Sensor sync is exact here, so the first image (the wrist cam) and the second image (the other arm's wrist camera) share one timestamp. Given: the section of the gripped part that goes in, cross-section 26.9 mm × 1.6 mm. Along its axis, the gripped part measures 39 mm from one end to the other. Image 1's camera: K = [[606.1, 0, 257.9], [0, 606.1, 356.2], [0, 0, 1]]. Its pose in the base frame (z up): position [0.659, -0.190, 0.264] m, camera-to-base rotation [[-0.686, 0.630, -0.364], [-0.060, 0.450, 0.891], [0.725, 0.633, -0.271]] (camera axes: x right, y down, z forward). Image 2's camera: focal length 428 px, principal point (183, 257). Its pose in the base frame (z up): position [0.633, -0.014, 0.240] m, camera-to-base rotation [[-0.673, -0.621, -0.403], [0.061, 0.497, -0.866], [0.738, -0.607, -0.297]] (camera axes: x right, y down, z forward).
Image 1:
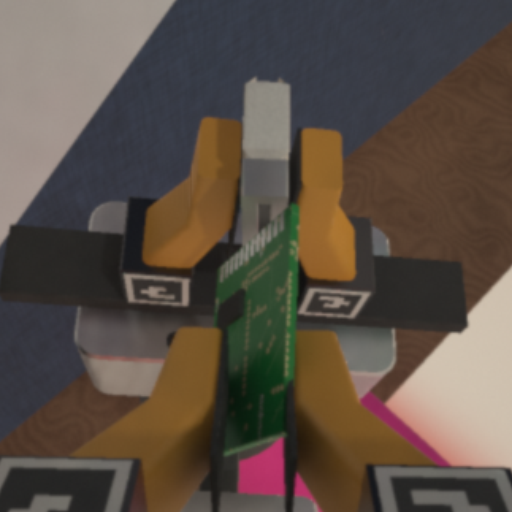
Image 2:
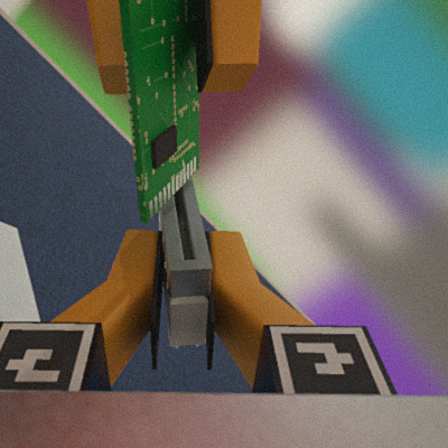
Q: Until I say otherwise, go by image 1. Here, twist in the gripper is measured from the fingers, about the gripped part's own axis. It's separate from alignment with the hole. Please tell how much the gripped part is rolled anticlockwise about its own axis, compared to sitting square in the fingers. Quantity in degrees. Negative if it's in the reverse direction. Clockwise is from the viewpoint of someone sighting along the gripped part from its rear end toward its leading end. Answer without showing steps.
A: -29.4

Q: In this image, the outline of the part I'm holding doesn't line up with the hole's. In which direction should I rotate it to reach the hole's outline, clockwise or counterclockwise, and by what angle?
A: Counterclockwise, 29.3°.

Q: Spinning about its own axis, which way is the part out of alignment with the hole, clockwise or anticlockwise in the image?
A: It's out clockwise.

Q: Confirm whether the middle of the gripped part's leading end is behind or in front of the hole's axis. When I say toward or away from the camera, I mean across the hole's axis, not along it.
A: In front

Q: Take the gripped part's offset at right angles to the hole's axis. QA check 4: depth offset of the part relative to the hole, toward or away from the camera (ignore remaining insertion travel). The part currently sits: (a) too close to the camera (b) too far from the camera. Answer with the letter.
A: a

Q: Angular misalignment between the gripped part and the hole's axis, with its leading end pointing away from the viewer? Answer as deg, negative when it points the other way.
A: 5.3

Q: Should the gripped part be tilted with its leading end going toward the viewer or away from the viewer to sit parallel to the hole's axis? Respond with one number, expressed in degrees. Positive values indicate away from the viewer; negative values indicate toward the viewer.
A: -5.3
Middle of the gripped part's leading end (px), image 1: (255, 239)
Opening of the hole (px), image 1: (263, 241)
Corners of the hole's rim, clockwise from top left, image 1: (258, 205), (270, 205), (266, 269), (257, 269)
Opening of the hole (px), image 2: (181, 215)
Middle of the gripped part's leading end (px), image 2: (172, 192)
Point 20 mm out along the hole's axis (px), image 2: (183, 124)
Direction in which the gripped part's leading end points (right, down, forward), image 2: [0.02, 0.81, 0.59]
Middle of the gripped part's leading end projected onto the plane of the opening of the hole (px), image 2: (172, 201)
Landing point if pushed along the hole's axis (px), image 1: (255, 228)

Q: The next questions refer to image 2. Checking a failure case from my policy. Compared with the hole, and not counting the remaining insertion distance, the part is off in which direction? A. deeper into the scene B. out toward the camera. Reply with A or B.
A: A

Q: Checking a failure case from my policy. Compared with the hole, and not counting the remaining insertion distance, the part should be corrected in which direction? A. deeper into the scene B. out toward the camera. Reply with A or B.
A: B

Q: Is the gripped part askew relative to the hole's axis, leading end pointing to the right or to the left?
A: Right
